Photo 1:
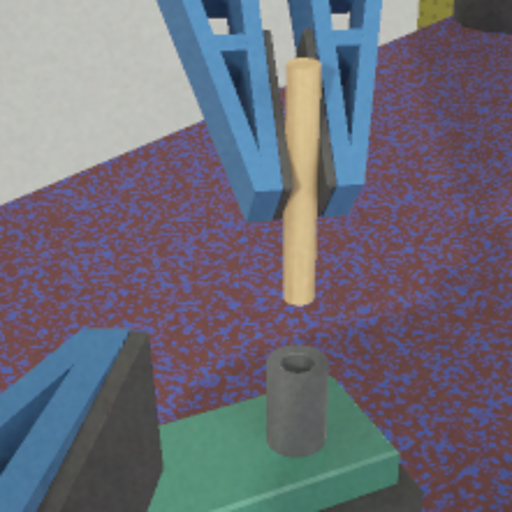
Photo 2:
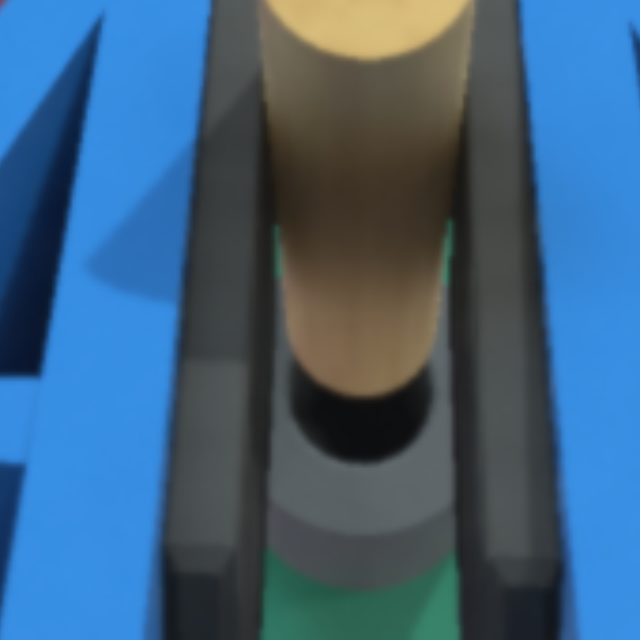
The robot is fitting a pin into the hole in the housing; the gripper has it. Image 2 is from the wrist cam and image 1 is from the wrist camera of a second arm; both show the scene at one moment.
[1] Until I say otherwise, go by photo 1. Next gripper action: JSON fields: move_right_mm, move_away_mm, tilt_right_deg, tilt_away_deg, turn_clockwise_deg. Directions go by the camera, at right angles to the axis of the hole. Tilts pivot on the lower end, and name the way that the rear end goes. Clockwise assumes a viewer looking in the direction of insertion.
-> {"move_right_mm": 0.0, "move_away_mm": 0.0, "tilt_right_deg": 0, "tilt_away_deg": 0, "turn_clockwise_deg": 0}
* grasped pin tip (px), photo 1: [298, 296]
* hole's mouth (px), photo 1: [297, 362]
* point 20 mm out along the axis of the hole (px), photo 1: [299, 254]
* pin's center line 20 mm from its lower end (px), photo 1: [301, 180]
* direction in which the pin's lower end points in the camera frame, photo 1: [-0.03, 0.88, 0.47]
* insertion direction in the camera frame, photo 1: [-0.03, 0.88, 0.47]
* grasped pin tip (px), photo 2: [361, 319]
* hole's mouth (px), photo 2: [360, 390]
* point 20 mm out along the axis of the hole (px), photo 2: [361, 266]
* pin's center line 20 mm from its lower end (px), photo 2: [363, 162]
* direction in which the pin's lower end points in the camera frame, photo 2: [0.09, 0.43, 0.90]
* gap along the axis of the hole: 12.4 mm
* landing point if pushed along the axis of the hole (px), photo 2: [360, 391]
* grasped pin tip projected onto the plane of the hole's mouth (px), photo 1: [297, 362]
